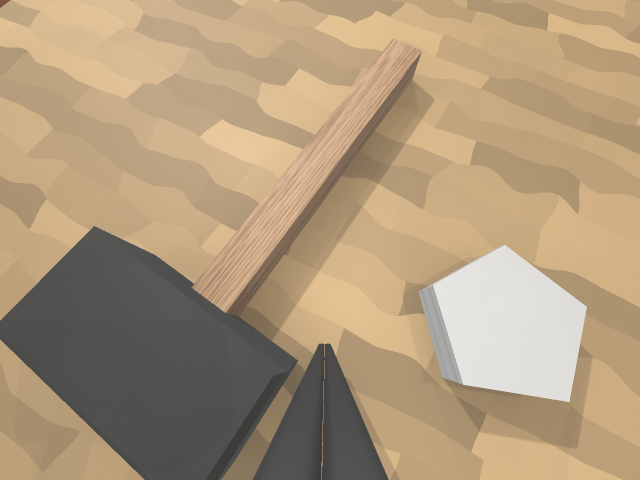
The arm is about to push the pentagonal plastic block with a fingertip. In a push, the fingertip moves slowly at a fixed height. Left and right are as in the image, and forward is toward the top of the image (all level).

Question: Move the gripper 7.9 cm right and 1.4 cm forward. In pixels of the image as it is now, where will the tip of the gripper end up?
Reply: [483, 321]

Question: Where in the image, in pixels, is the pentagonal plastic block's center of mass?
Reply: [496, 321]

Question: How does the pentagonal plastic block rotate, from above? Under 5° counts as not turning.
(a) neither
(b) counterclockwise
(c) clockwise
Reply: a
